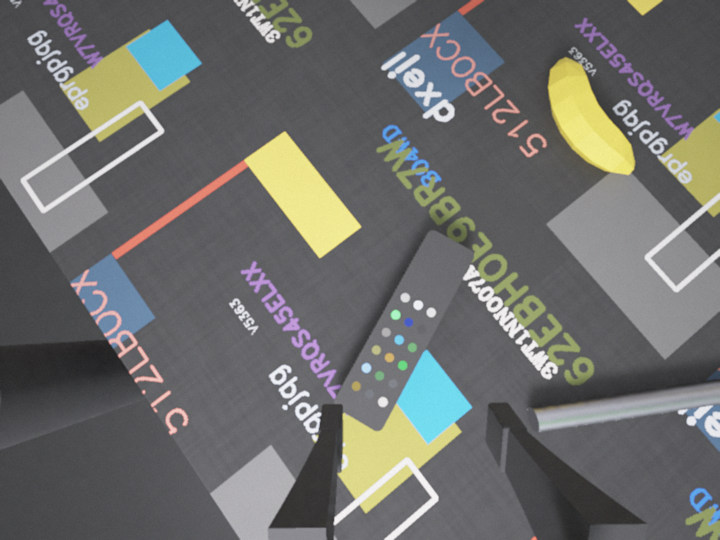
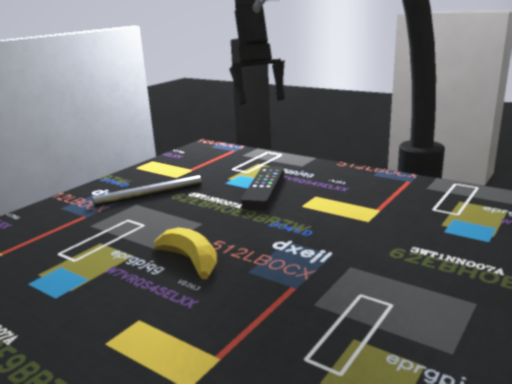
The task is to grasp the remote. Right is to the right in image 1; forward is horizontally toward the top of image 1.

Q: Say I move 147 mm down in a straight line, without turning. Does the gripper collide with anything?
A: Yes.
